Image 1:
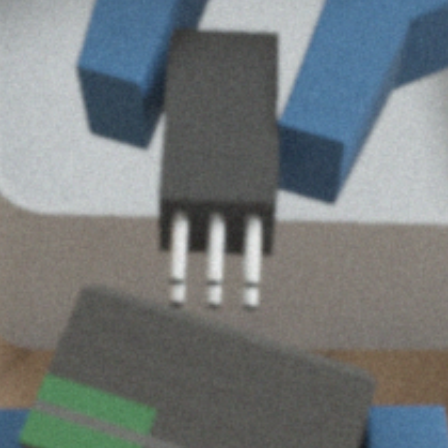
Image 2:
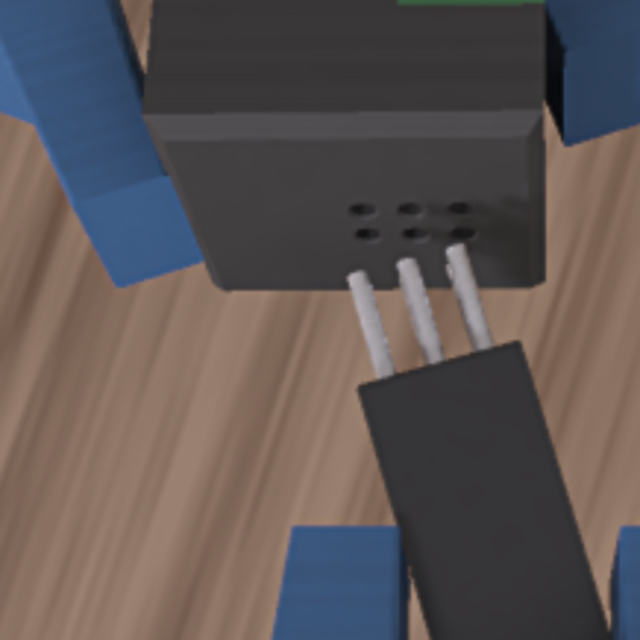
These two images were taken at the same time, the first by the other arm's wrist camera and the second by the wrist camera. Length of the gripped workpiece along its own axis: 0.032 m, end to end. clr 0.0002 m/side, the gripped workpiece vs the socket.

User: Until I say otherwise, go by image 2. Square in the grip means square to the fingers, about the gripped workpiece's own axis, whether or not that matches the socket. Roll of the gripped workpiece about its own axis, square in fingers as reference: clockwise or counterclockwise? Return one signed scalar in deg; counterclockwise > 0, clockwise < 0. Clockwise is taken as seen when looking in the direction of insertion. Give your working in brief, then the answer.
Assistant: Across its tip, its midline runs from [352, 284] to [461, 254]
Square in the fingers, that would run from [352, 284] to [461, 253]
So it's rolled about 2° clockwise
Answer: -2
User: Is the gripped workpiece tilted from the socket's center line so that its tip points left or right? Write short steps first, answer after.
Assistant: Tip at [407, 269]
20 mm back along its center line: [488, 541]
If it were straight, that would be at [400, 539]
The difference has a component of 89.9 px right
At about 14.93 px/mm, that's 89.9 / 14.93 = 6.0 mm
Its tail end leans asin(6.0 / 20) = 17° that way, so its tip points left
Answer: Left
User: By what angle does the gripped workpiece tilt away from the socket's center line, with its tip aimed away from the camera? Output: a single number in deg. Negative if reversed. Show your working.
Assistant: If it were straight, the gripped workpiece would be seen about 61° from end-on
It's seen about 73° from end-on
Its tail end leans 73 - 61 = 12° away from the camera, so its tip points toward the camera
Answer: -12
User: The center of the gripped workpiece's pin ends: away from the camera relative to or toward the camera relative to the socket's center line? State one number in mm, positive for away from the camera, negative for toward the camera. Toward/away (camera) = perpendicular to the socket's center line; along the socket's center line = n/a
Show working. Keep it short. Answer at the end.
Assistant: Image 2: tip at [407, 269], socket at [413, 223]
Image 1: tip at [213, 294], socket at [193, 361]
Let g be the gap along the axis, d the offset away from image 2's camera, and s the offset to the right in image 2
s ≈ -0.4 mm
In image 2 it looks 3.2 mm out along the axis: 0.86 g + 0.5 d = 3.2
In image 1 it looks 6.6 mm out along the axis: 0.94 g - 0.34 d - 0.08 s = 6.6
Solving: g = 5.7 mm, d = -3.5 mm
Answer: -3.5
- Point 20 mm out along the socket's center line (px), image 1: [258, 187]
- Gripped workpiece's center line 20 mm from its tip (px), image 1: [220, 138]
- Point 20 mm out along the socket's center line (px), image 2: [407, 478]
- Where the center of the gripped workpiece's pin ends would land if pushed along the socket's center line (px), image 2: [409, 198]
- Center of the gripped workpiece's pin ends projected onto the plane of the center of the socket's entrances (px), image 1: [193, 347]
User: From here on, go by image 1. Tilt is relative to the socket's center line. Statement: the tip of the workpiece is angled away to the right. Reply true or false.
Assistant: true
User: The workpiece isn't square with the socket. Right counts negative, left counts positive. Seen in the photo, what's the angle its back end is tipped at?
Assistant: 15°
